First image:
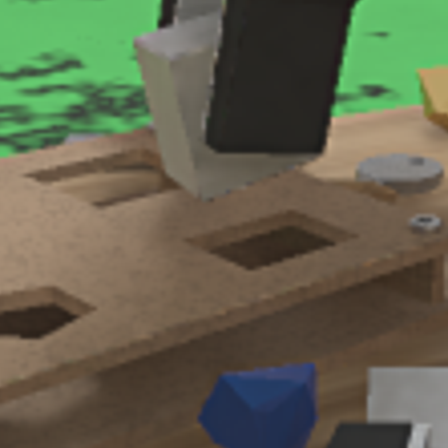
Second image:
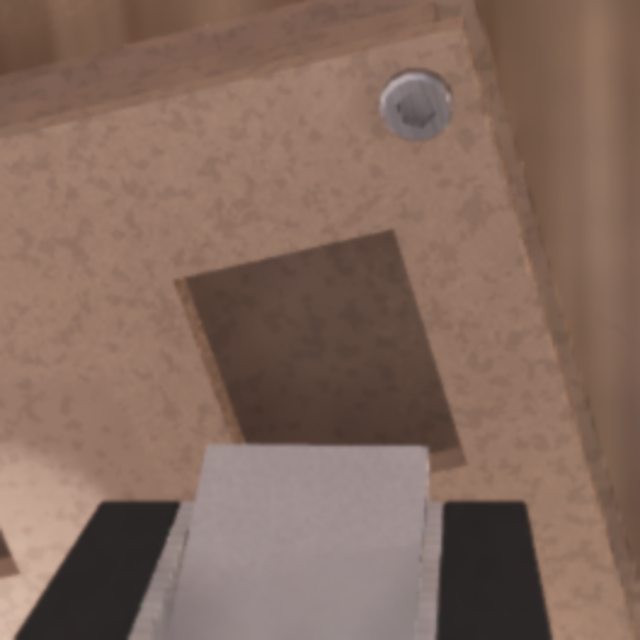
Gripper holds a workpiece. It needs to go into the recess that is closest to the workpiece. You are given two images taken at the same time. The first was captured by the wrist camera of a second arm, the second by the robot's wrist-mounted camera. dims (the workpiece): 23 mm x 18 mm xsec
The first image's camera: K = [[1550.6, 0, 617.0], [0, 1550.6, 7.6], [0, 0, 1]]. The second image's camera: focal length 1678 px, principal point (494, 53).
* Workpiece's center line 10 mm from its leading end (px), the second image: (314, 633)
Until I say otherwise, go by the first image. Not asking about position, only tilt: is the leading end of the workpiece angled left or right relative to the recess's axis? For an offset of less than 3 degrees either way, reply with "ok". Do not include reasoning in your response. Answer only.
Right
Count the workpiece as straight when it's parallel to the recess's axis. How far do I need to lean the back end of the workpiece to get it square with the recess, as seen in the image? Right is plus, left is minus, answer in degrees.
12°
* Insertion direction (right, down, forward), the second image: [0.00, -0.36, 0.93]
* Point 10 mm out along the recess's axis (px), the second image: (312, 437)
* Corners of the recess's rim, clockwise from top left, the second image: (172, 280), (393, 228), (467, 465), (258, 510)
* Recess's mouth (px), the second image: (323, 374)
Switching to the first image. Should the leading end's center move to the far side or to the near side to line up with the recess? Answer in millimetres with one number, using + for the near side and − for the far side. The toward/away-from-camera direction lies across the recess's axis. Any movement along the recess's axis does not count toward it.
-4
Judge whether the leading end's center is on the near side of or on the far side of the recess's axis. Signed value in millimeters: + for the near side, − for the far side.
+4
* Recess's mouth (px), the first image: (272, 238)
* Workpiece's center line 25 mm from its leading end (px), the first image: (214, 40)
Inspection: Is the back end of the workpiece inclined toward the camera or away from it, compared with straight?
The back end is inclined 5° toward the camera.
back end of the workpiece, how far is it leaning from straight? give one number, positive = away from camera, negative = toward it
-5°
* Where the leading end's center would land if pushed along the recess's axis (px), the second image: (341, 432)
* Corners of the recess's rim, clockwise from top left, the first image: (181, 240), (292, 209), (362, 236), (251, 271)
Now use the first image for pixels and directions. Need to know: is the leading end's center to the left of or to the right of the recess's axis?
Left
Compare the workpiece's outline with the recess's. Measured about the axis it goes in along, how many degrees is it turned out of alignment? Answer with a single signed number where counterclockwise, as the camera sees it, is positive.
-15 degrees
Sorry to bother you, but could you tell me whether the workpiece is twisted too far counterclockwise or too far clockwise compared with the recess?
Clockwise
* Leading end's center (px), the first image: (244, 168)
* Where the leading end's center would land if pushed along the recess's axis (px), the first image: (244, 246)
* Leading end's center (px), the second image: (326, 534)
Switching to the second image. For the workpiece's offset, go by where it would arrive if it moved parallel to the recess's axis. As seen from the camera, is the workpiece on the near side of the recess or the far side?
far
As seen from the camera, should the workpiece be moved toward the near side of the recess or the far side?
near
